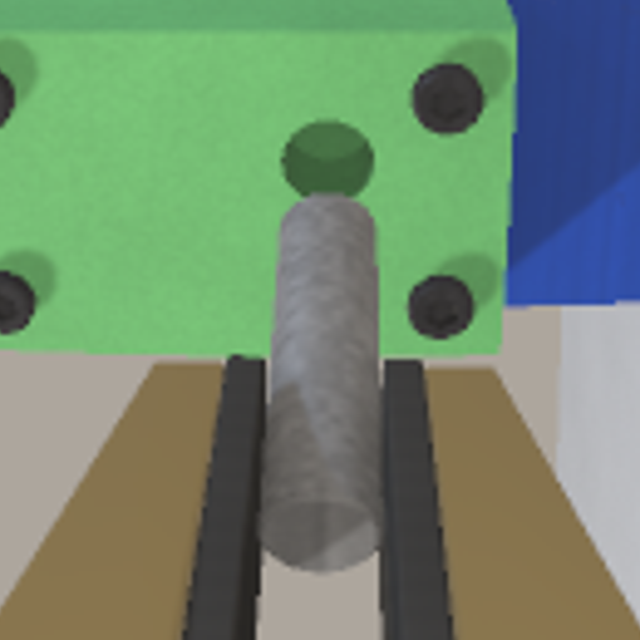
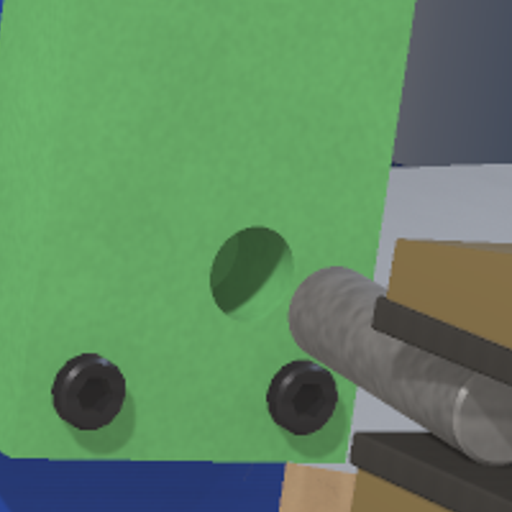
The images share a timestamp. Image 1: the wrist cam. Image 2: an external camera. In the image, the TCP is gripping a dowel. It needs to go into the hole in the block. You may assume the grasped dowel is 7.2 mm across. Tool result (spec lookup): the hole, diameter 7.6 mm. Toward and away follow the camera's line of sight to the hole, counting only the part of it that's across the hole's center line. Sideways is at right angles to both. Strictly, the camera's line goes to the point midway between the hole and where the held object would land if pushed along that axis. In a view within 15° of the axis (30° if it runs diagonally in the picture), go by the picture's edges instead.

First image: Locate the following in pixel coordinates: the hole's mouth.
[328, 162]

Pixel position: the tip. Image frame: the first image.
[328, 230]

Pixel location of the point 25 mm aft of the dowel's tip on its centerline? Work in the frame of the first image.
[322, 478]

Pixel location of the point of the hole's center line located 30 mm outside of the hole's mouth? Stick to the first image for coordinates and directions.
[325, 368]

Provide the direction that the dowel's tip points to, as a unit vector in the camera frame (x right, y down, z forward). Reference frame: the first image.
[0.03, -0.45, 0.89]

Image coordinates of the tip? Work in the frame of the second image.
[330, 312]

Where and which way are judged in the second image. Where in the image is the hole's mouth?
[252, 274]

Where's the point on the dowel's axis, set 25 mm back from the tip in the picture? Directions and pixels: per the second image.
[473, 397]

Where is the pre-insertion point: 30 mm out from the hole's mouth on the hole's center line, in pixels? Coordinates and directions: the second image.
[468, 376]

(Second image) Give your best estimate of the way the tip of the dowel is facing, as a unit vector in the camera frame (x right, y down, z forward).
[-0.29, -0.10, 0.95]

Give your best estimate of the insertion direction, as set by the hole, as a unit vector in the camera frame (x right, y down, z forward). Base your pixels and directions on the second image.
[-0.43, -0.12, 0.89]

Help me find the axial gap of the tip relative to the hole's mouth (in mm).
12 mm

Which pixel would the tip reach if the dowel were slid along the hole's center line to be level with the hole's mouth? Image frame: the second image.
[252, 274]

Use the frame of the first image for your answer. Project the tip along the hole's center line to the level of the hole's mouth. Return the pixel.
[328, 162]

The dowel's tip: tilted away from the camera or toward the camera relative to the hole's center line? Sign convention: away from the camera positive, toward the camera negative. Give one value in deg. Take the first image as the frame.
-9

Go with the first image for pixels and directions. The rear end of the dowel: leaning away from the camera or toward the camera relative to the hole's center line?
Away

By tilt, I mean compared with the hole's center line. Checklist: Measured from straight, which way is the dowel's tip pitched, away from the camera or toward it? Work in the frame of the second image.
The tip is pitched 9° away from the camera.

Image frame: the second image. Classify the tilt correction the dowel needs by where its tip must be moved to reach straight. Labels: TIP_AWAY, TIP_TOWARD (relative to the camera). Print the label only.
TIP_TOWARD

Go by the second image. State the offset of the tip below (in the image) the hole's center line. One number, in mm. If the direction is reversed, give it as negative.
0
